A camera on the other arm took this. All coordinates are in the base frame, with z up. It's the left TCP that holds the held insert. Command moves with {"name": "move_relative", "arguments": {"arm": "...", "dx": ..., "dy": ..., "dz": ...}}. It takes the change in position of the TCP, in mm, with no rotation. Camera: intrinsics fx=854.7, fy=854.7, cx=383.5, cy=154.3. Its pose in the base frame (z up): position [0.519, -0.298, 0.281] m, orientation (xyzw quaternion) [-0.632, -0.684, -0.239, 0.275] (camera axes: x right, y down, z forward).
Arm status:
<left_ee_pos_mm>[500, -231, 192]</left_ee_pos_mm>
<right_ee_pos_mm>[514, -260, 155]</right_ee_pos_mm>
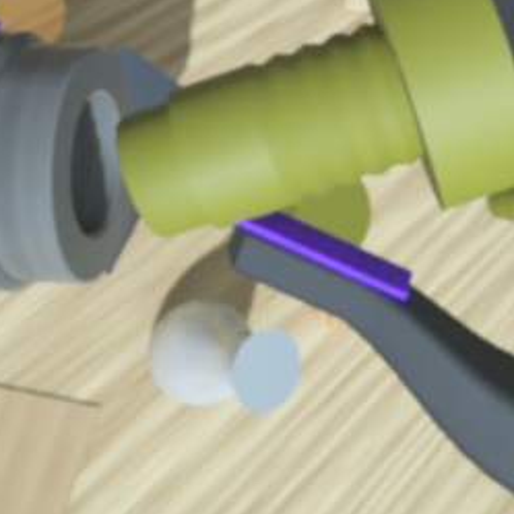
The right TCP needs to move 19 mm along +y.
{"name": "move_relative", "arguments": {"arm": "right", "dx": 0, "dy": 19, "dz": 0}}
